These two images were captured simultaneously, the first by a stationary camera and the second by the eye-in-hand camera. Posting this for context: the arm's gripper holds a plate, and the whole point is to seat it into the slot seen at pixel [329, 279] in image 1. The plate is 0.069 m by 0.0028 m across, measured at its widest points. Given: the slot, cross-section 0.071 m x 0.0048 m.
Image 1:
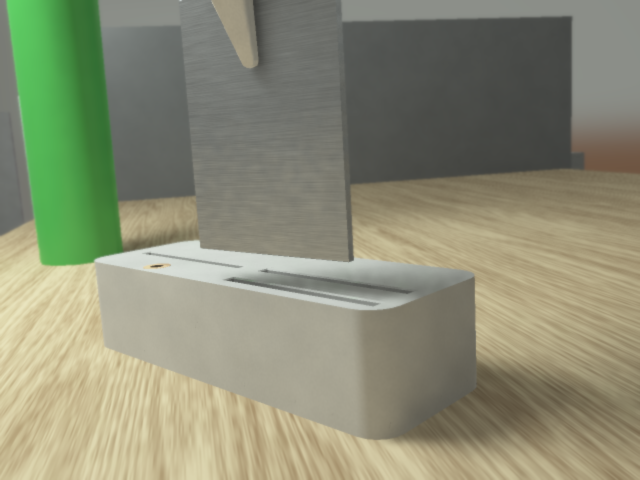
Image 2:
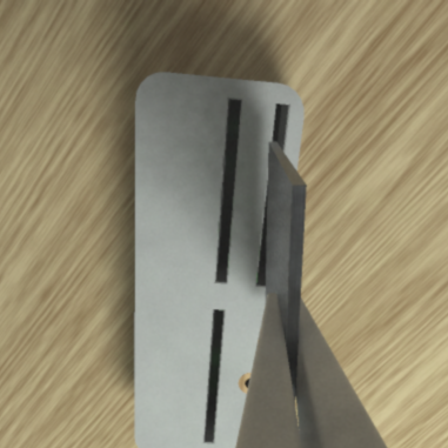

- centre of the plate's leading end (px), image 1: (270, 254)
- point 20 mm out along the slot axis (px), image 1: (326, 224)
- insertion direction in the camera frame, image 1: [0.06, 0.99, 0.16]
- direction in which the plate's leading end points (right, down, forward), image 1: [0.06, 0.99, 0.16]
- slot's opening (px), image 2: (227, 197)
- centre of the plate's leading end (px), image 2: (270, 236)
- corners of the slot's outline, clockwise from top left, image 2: (228, 98), (241, 100), (226, 283), (215, 282)
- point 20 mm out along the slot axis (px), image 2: (226, 208)
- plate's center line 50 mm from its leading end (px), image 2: (279, 282)
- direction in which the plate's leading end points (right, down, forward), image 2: [0.00, -0.41, 0.91]
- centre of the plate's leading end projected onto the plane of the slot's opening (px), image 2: (268, 229)
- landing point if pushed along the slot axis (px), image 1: (272, 286)

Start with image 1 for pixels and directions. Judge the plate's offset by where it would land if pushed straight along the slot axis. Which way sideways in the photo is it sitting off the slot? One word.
left

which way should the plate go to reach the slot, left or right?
right

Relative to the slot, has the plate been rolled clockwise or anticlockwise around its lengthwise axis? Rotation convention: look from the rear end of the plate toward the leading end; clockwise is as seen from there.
anticlockwise

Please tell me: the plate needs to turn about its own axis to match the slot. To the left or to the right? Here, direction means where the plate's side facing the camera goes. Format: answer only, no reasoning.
left

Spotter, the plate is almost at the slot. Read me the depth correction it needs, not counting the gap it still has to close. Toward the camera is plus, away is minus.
-4.4 mm

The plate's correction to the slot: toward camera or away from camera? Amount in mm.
Away from camera, 4.4 mm.
